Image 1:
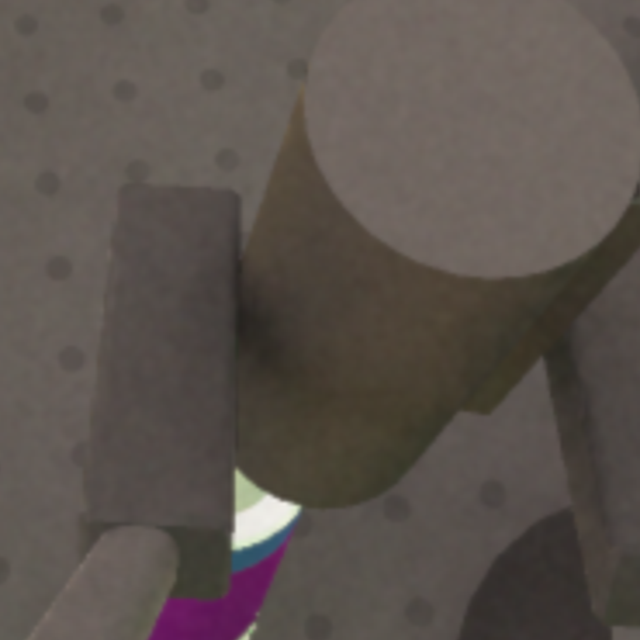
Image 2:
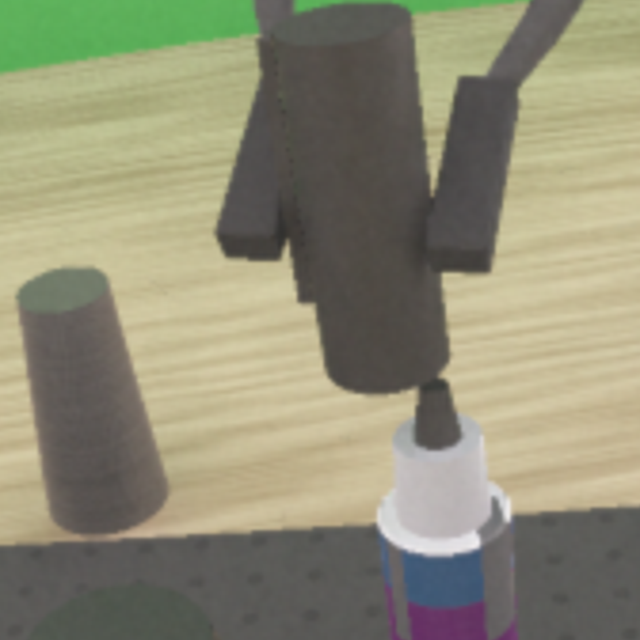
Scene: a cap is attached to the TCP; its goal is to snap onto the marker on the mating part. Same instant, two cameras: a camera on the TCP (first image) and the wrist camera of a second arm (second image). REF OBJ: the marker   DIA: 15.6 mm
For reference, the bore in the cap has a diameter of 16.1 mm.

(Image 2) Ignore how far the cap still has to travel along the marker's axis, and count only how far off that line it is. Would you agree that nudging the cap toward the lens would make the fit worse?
No
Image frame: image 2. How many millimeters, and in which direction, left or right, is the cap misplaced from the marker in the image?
7 mm, left
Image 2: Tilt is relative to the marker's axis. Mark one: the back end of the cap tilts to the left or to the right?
left
